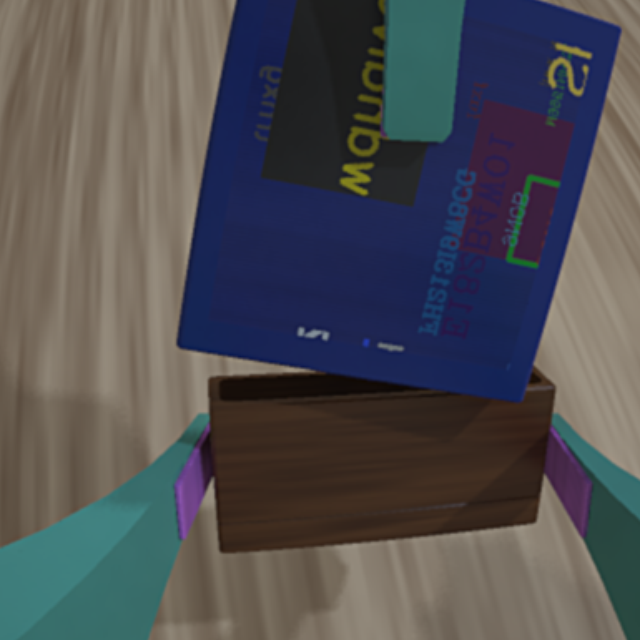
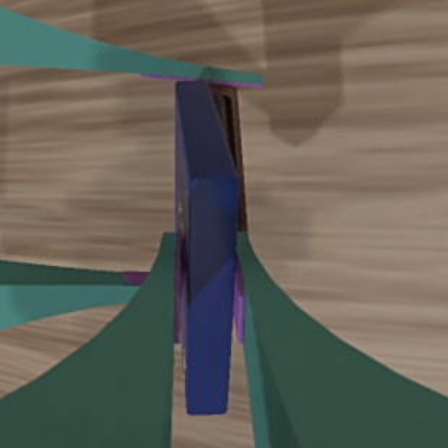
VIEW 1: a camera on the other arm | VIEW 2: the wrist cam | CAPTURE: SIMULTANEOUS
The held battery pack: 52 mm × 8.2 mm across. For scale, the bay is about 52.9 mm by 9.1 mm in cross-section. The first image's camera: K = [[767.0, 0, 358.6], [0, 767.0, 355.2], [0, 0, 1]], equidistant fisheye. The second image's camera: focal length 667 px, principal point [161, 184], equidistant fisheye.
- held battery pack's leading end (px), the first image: [353, 368]
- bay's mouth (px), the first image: [383, 381]
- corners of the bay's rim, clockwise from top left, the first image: [217, 379], [524, 362], [545, 382], [219, 402]
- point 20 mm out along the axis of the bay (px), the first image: [388, 260]
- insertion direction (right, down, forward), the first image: [-0.02, 0.93, 0.36]
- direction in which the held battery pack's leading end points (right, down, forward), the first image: [-0.21, 0.92, 0.32]
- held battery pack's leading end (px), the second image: [191, 179]
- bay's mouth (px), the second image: [222, 196]
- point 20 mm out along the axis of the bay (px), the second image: [230, 217]
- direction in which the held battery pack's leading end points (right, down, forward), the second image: [-0.02, -0.41, 0.91]
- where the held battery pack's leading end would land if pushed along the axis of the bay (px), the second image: [189, 174]
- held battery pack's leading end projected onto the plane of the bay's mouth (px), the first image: [352, 404]
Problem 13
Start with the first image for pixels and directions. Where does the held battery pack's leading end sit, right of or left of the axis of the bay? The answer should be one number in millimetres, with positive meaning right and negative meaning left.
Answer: -4.8
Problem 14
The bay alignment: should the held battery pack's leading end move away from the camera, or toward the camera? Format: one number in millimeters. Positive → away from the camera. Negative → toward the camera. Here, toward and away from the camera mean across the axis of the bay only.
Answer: 9.2
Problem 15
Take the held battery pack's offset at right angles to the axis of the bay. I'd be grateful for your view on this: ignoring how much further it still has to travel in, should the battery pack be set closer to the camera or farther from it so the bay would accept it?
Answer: farther
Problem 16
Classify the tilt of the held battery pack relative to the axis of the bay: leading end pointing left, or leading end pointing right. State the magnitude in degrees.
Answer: left, 11 degrees
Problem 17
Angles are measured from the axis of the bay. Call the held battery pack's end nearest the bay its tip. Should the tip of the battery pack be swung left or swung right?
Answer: It should be swung right.
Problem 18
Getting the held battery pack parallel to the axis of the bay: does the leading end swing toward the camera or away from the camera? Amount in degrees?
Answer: away, 2 degrees
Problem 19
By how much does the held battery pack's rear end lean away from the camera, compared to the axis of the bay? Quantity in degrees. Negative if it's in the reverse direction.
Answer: 2
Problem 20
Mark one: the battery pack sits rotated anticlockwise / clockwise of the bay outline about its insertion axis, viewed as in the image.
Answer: clockwise
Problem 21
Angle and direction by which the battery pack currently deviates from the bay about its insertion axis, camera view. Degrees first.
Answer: 5° clockwise
